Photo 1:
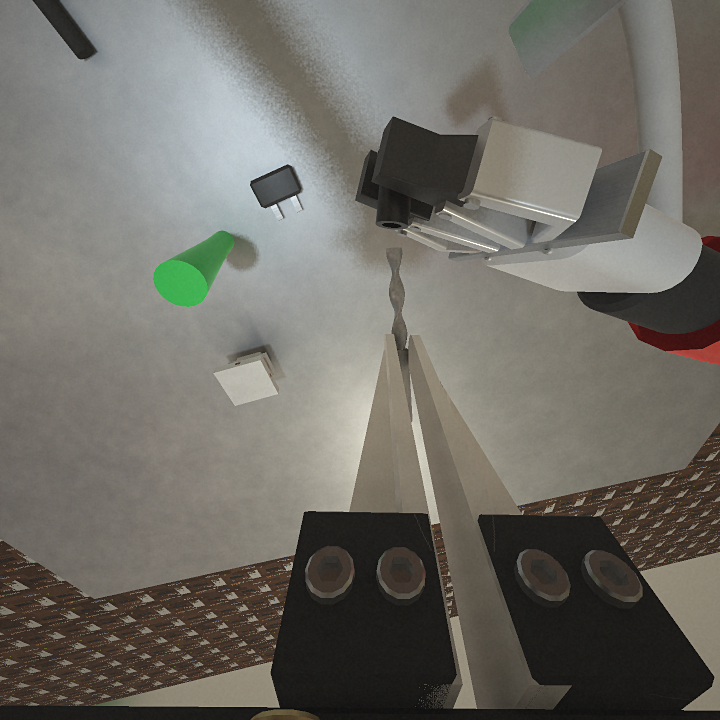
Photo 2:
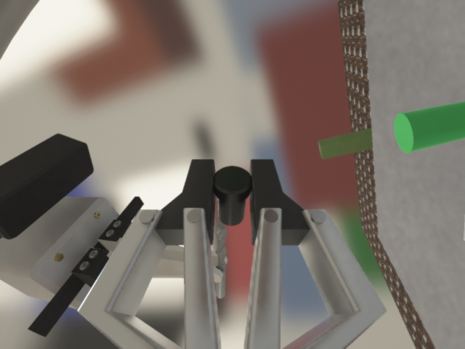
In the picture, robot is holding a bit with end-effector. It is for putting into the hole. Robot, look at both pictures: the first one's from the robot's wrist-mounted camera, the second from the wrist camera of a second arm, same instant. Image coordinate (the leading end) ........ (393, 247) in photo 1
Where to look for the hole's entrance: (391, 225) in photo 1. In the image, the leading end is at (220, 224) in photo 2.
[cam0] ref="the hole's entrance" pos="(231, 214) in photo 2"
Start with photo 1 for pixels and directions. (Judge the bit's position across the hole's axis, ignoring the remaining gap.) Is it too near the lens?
Yes
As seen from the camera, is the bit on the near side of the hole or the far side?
near
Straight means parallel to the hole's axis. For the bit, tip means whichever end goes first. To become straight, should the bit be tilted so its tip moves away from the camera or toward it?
It should be tilted so its tip moves away from the camera.
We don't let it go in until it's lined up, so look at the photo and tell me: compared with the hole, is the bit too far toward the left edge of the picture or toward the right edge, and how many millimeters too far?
Toward the right edge, 1.5 mm
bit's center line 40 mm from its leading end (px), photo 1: (401, 360)
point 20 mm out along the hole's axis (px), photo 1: (385, 282)
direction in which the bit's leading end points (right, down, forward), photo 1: [-0.08, -0.98, -0.20]
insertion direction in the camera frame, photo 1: [0.10, -0.98, -0.16]
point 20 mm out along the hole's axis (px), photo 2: (230, 236)
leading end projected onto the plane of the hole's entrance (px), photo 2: (220, 214)
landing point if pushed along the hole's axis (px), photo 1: (396, 222)
